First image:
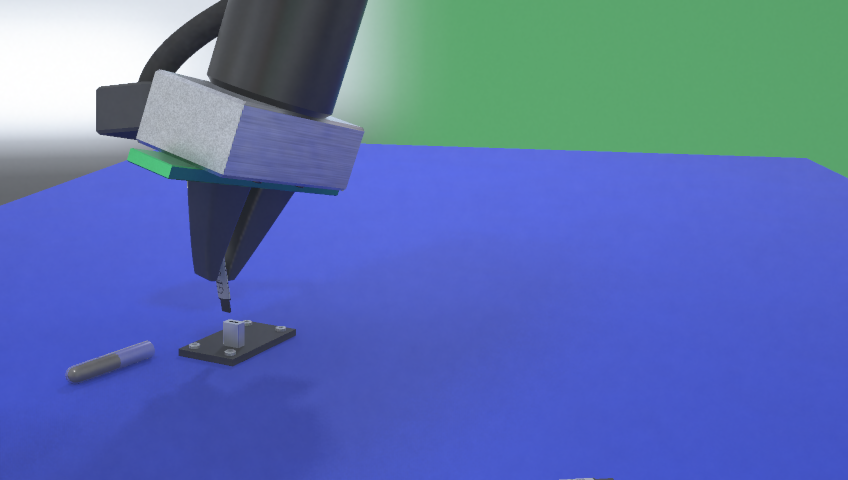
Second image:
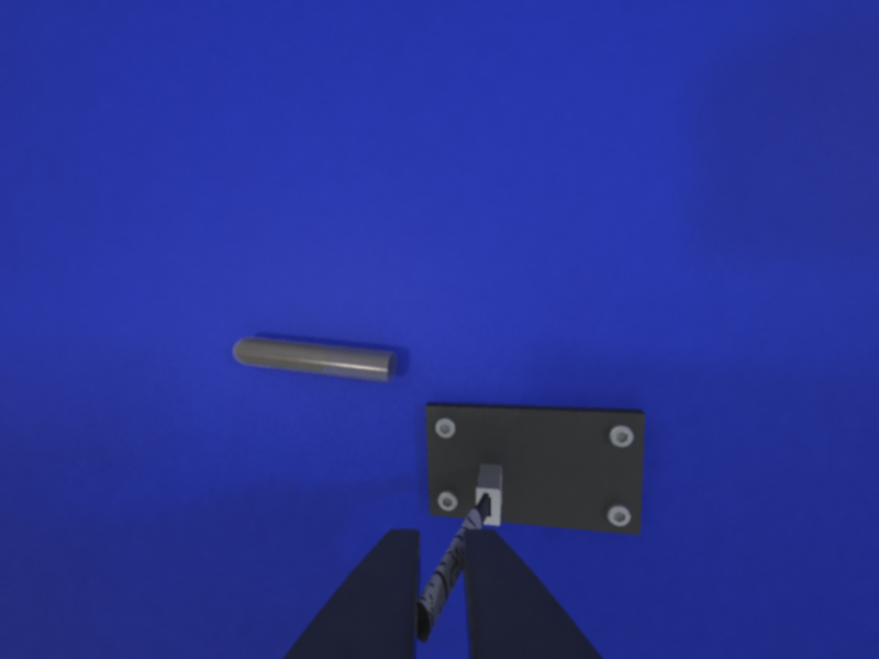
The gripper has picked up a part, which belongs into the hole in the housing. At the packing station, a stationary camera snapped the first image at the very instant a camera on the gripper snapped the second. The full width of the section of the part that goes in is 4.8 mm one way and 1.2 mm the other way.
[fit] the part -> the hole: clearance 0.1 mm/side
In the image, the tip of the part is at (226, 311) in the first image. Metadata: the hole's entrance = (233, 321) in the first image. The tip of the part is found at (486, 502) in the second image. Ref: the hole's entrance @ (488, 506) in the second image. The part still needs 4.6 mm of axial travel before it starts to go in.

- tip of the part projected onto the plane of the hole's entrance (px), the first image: (226, 320)
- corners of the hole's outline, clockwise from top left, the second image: (484, 496), (491, 496), (491, 517), (485, 516)
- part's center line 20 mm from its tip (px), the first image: (220, 275)
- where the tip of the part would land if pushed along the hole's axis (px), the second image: (488, 490)

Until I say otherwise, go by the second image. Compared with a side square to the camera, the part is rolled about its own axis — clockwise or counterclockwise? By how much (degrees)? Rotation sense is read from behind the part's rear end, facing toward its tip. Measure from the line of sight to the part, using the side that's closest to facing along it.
counterclockwise, 24.0°
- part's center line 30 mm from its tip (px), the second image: (424, 615)
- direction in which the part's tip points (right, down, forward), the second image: [0.42, -0.16, 0.89]
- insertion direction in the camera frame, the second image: [0.19, -0.13, 0.97]

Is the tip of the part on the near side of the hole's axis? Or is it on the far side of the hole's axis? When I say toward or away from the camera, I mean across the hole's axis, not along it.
near side
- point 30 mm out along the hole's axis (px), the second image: (475, 618)

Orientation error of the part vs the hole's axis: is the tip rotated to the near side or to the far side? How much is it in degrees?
near side, 3.7°

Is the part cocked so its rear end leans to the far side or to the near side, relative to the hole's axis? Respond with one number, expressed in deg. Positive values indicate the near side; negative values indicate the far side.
-3.7

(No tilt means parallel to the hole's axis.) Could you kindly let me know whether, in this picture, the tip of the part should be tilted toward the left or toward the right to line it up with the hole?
The tip should be tilted toward the left.

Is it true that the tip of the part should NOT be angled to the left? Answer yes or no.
no
